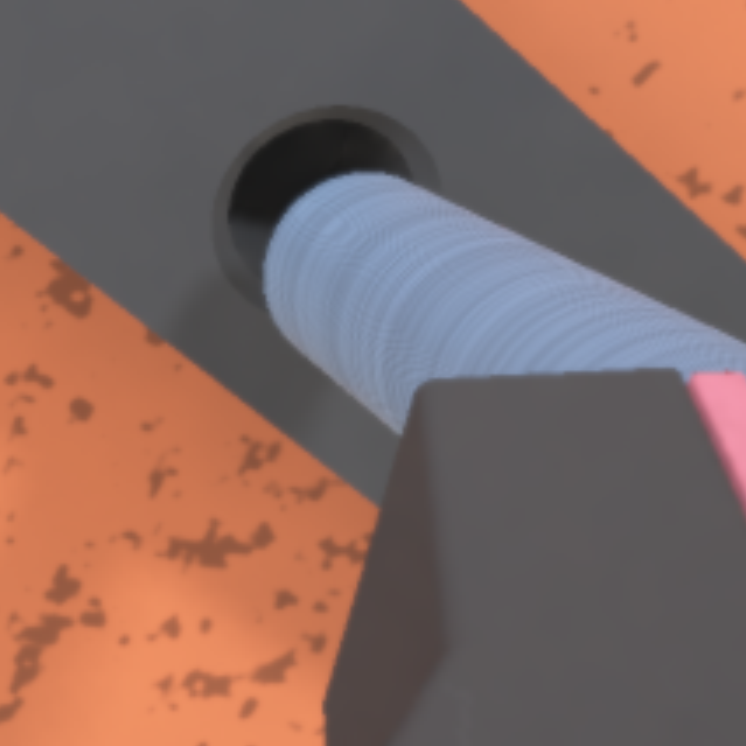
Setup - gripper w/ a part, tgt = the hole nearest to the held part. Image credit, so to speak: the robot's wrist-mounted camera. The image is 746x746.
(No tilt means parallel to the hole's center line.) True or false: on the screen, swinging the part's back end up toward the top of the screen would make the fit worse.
True
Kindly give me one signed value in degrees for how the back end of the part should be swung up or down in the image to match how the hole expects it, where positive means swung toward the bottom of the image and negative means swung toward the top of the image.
+11°
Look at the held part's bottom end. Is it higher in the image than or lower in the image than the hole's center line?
higher
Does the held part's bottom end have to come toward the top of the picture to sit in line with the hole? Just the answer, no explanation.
no
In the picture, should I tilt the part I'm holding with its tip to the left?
No
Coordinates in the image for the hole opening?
x=327, y=216
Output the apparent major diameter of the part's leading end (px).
202
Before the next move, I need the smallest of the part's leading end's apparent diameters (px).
187
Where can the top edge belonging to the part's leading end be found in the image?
x=363, y=172
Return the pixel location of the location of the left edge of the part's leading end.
x=264, y=275
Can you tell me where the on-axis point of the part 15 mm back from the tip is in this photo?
x=444, y=325
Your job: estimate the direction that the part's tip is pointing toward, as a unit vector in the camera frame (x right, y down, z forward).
[-0.11, -0.18, 0.98]
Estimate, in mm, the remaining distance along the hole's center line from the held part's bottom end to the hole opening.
11.7 mm
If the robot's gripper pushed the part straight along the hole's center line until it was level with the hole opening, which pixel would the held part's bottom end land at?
x=316, y=207
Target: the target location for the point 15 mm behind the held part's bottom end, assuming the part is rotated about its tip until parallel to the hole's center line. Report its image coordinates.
x=431, y=371
